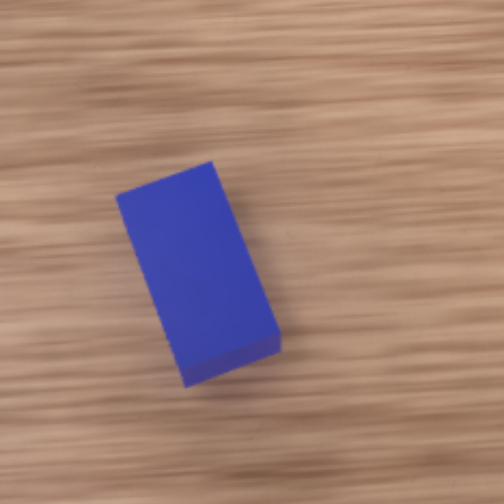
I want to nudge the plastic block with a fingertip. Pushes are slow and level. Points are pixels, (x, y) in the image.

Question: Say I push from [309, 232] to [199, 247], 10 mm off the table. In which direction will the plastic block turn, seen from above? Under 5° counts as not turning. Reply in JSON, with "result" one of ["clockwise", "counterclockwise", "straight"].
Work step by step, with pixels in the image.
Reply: In the image, it goes mostly left.
The center of mass is at [198, 274].
The push's line passes above the center of mass.
Pushing left, above the center of mass, turns it counterclockwise.
Answer: {"result": "counterclockwise"}
